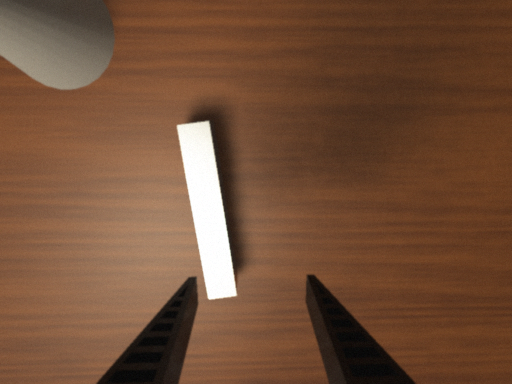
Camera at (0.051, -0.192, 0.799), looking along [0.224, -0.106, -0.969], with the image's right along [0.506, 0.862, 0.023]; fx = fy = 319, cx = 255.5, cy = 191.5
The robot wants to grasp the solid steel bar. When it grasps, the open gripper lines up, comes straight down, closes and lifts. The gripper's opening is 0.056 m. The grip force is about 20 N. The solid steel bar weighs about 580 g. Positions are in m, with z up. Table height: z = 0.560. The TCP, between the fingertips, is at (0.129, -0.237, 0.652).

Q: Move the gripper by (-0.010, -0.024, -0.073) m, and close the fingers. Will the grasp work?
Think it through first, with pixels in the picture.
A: Open fingertips: (177, 241) and (253, 239)
Their height above the table: 0.019 m
Way in: clear.
The fingers overlap it by 0.010 m from their tips.
Width at the pads: 0.022 m
Once gripped, the pads press on it about 5° from head-on.
Weight: about 580 g
Center of mass: (211, 210), 0.022 m horizontally from the middle of where it's gripped
The pads can hold that.
Answer: Yes

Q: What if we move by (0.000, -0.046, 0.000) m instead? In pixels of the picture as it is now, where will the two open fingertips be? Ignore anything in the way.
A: (123, 331) and (229, 328)

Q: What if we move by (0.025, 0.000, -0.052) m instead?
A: (229, 277) and (310, 276)

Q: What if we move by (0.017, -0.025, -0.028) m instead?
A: (186, 305) and (276, 303)

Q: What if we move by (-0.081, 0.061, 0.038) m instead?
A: (202, 74) and (374, 73)
